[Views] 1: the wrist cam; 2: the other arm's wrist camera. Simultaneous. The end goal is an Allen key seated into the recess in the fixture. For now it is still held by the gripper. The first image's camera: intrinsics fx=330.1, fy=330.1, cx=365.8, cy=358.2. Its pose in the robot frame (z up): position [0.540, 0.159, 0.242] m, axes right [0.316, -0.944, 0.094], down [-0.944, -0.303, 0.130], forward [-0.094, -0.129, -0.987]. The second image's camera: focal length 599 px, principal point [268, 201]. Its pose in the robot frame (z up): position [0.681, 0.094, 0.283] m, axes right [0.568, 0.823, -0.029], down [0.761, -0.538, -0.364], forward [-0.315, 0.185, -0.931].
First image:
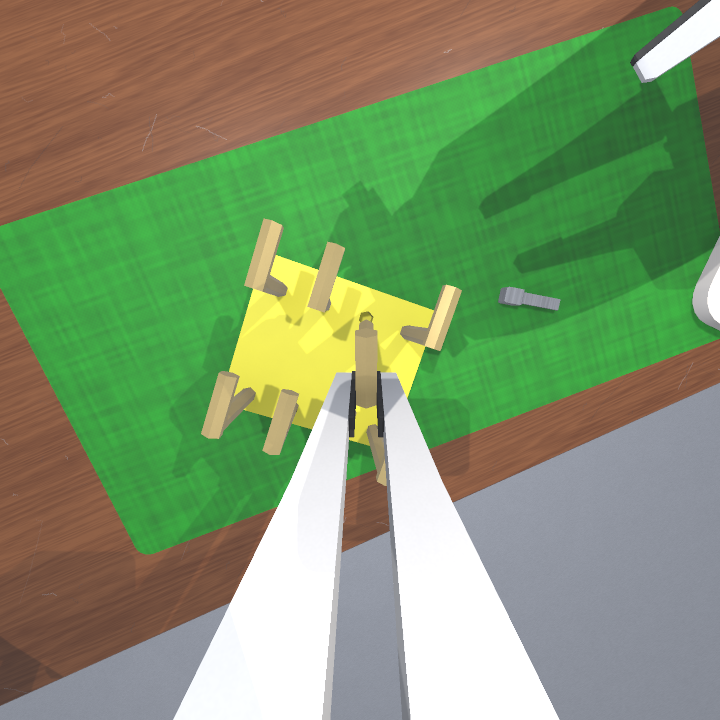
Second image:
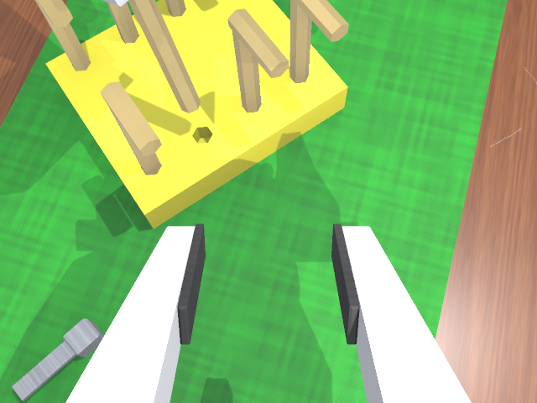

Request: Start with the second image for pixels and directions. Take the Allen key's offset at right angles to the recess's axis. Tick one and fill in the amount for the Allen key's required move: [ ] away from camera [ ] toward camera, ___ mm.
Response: Toward camera, 4.8 mm
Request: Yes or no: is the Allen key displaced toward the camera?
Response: No
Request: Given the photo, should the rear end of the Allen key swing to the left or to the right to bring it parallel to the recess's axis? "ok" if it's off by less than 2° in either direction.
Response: Right
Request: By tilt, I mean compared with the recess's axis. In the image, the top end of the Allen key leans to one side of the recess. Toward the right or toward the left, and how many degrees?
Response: Toward the left, 7°
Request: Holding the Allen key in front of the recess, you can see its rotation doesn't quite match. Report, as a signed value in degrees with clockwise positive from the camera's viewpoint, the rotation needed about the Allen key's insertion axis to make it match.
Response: +19 degrees
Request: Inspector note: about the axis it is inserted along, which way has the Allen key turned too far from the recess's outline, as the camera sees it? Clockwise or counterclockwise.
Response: counterclockwise
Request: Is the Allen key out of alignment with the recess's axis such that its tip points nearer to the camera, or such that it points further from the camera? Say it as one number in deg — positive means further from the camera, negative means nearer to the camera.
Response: -19
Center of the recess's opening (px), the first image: [366, 318]
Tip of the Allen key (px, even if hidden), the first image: [366, 326]
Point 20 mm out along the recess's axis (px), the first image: [369, 318]
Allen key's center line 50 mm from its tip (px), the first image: [366, 364]
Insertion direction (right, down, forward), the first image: [-0.09, -0.13, 0.99]
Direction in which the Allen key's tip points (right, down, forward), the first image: [0.00, -0.45, 0.89]
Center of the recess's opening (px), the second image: [202, 135]
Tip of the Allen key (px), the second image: [191, 106]
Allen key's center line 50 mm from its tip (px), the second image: [149, 17]
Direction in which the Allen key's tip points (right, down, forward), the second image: [0.24, 0.59, 0.77]
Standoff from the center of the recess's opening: 20.2 mm
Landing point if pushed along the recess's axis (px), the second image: [197, 127]
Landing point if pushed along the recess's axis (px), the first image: [363, 325]
